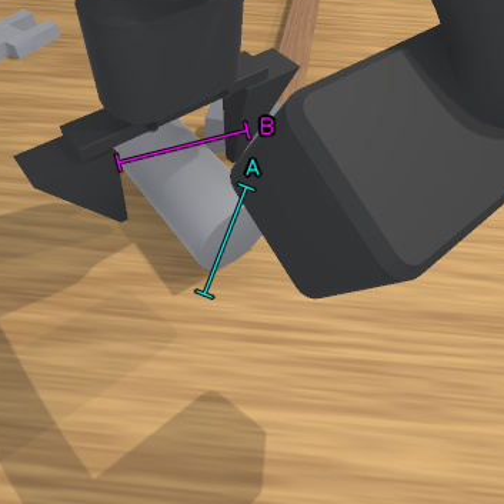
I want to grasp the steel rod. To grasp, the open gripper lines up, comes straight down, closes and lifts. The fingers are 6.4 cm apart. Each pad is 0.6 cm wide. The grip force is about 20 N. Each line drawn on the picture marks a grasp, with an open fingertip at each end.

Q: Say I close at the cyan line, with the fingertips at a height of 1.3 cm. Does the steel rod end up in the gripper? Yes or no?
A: No
